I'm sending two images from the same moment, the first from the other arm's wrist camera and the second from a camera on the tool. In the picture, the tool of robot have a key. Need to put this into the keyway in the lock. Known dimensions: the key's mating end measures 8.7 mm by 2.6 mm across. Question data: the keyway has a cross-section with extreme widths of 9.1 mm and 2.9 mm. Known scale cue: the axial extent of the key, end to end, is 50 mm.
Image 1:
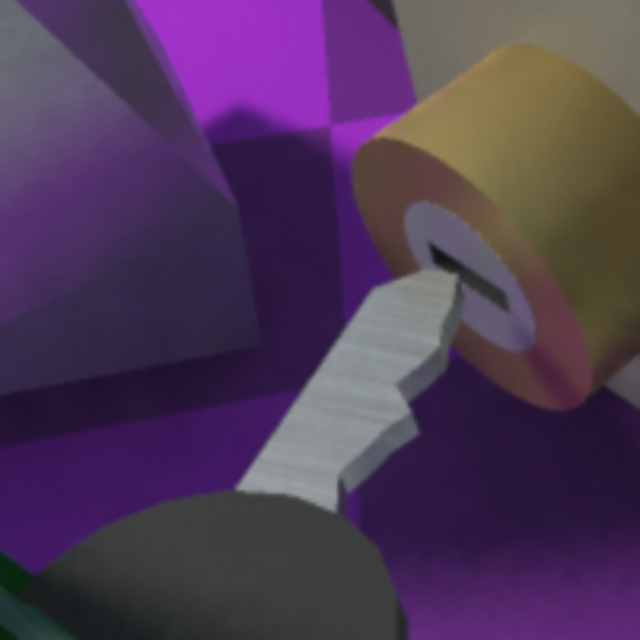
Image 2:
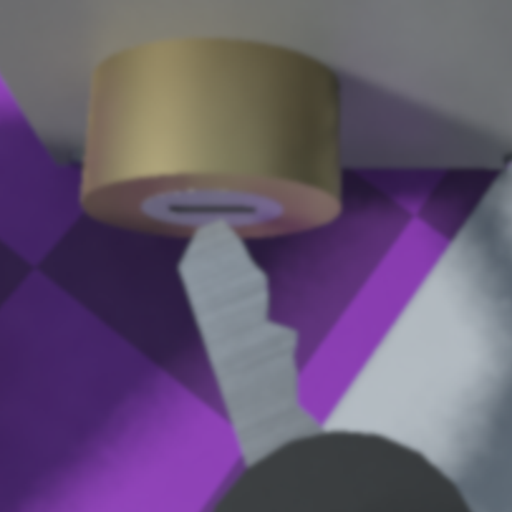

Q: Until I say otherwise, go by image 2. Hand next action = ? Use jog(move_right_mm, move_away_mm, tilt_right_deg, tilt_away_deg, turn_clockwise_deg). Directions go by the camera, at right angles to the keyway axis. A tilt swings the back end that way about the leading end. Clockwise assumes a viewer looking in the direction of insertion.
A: jog(0.0, 1.4, -21, 2, 3)
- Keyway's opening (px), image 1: (469, 277)
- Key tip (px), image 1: (446, 282)
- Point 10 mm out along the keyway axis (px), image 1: (370, 354)
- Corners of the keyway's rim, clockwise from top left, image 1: (427, 239), (506, 292), (512, 316), (433, 263)
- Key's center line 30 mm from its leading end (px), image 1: (240, 598)
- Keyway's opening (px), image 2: (212, 209)
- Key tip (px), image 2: (212, 226)
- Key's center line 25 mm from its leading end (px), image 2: (299, 468)
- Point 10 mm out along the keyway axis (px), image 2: (208, 306)
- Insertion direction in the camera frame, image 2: [-0.01, -0.92, 0.40]
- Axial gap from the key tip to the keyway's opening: 2.2 mm
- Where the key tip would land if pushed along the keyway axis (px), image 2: (212, 205)
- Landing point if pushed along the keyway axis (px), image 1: (467, 266)
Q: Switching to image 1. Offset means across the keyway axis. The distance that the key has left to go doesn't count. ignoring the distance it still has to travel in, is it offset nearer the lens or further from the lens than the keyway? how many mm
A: nearer the lens, 1.2 mm
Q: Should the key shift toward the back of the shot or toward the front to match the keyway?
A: Toward the back
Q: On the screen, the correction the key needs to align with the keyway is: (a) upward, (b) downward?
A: (b) downward
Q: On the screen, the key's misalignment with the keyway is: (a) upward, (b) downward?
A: (a) upward
